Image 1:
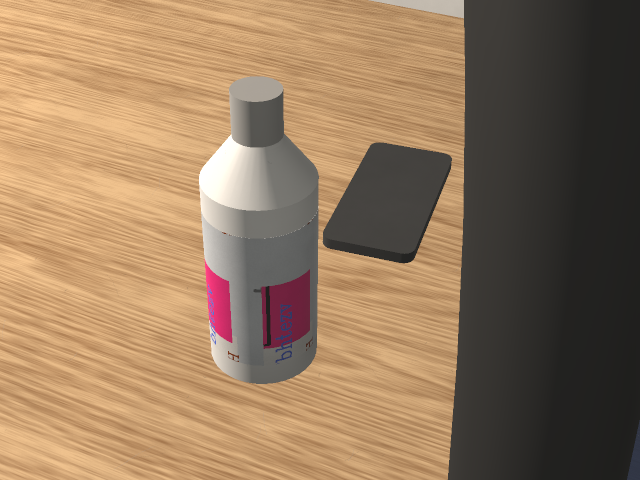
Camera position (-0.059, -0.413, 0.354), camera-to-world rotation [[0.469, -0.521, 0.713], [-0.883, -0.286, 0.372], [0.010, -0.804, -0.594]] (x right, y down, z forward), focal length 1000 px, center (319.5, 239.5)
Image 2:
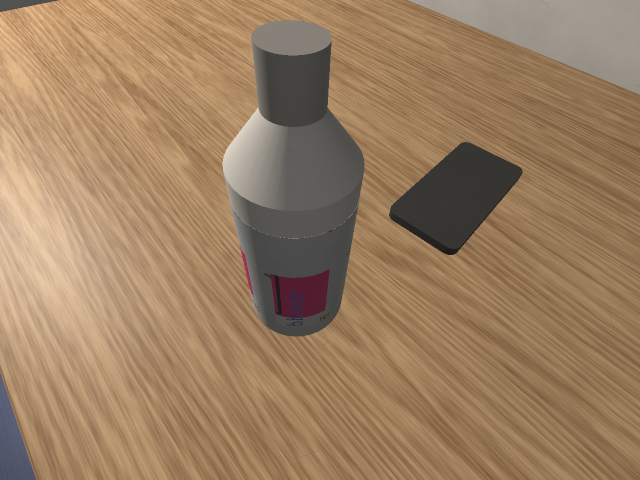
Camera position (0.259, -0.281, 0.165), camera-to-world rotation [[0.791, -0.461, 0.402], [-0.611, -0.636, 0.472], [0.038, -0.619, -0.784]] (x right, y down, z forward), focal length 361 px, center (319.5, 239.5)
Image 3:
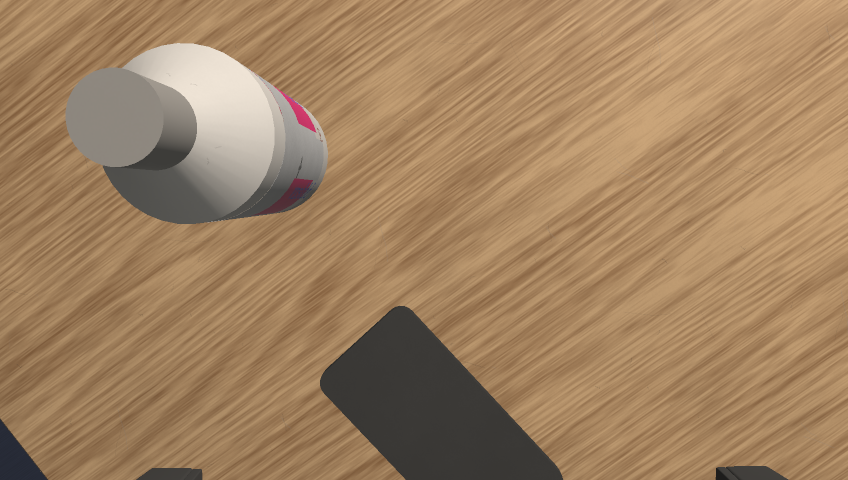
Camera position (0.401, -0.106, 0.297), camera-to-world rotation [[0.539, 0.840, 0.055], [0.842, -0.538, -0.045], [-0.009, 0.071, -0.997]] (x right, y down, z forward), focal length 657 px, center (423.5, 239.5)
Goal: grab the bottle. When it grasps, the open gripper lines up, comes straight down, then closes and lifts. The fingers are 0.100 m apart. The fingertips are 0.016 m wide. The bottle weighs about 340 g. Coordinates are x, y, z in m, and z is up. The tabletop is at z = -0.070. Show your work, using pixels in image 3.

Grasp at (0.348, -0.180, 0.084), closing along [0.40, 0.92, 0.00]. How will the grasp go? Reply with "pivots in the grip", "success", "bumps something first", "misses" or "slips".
Open fingertips: (1, 203) and (302, 154)
Their height above the table: 0.154 m
Way in: clear.
The fingers overlap it by 0.026 m from their tips.
They meet a corner or a slope.
That's too steep for friction to hold.
Answer: slips
